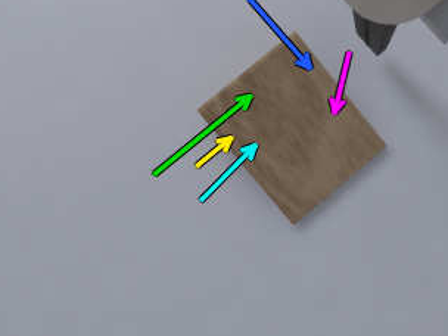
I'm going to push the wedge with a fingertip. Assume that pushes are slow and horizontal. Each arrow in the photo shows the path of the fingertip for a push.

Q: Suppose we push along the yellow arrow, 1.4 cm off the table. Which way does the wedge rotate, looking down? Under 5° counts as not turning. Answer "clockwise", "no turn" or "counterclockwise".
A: no turn
